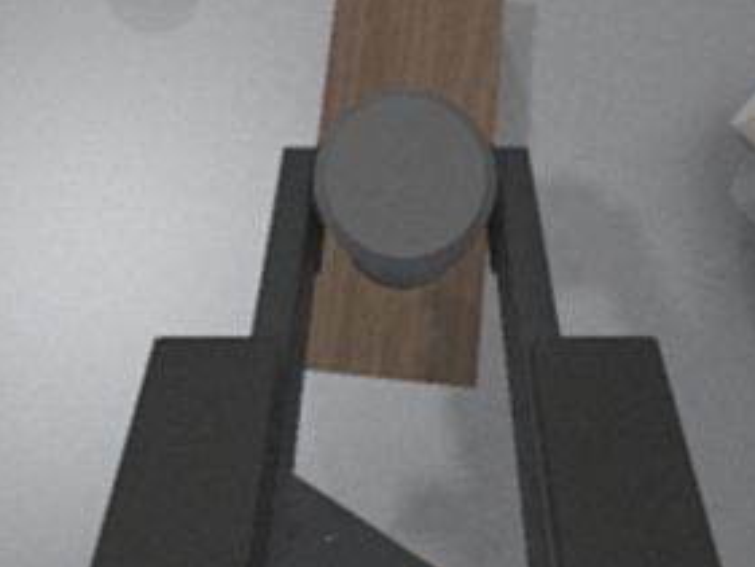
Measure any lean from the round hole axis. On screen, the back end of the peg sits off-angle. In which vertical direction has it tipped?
Up
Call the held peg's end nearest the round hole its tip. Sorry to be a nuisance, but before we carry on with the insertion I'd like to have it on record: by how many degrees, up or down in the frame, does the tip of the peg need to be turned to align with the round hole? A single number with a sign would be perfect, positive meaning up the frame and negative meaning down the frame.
+2°
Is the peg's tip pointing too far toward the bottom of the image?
Yes
